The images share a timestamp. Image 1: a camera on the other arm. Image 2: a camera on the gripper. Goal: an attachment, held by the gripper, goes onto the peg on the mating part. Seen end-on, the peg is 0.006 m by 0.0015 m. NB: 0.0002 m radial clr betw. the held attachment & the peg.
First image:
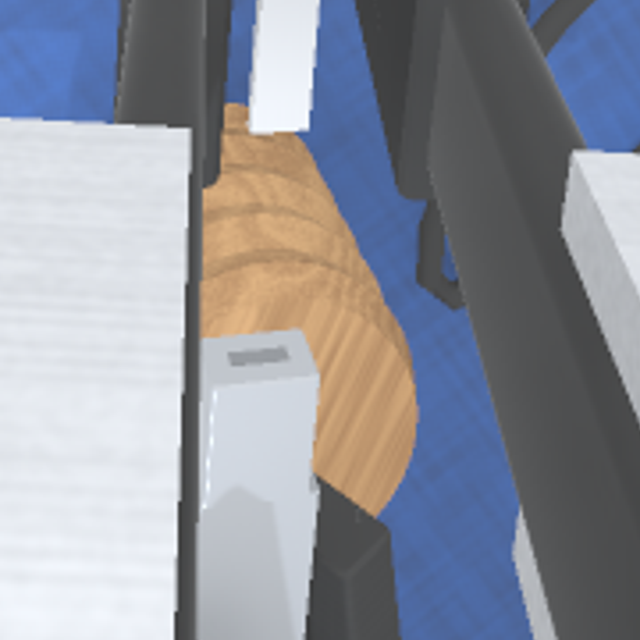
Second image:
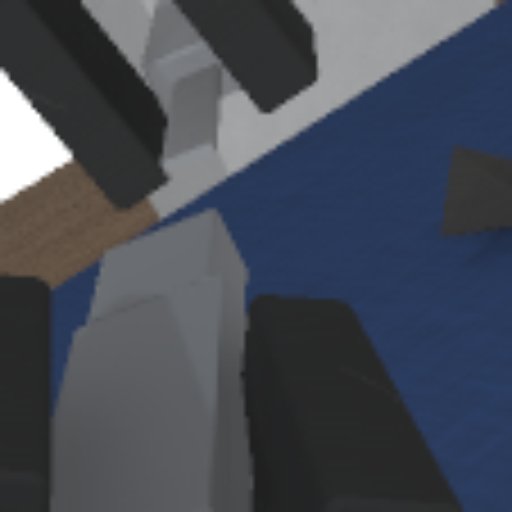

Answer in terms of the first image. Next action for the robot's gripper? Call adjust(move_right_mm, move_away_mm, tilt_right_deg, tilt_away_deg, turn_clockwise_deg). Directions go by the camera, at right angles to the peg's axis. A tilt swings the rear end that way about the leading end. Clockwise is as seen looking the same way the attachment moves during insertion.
adjust(0.1, 0.0, 0, 0, 0)

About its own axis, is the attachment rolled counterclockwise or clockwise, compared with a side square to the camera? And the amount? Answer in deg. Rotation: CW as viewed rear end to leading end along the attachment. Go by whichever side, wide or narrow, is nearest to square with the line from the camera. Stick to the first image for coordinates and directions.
18 degrees clockwise

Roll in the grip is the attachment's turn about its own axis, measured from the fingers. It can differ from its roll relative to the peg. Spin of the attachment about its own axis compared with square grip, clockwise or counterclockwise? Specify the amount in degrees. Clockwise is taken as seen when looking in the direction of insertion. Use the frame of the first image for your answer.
31 degrees counterclockwise

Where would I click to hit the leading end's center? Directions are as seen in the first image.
(258, 356)

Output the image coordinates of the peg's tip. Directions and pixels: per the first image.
(278, 127)

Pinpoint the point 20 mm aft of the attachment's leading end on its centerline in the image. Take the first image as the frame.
(244, 512)

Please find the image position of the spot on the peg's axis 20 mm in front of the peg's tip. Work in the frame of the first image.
(264, 297)

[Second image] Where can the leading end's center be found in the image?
(174, 261)

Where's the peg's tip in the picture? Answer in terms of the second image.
(188, 158)

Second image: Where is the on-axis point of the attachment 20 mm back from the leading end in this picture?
(160, 362)

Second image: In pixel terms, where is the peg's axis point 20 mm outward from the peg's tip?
(179, 230)

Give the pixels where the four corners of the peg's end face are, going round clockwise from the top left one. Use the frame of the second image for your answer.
(160, 162), (210, 142), (216, 153), (166, 174)

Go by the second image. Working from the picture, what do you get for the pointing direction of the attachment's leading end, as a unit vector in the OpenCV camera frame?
[0.16, -0.34, 0.93]

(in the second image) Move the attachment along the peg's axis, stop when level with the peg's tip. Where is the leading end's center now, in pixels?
(187, 158)

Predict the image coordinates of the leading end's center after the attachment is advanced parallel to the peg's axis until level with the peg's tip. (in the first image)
(276, 127)

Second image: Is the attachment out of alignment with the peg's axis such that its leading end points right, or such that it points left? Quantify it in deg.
0 degrees
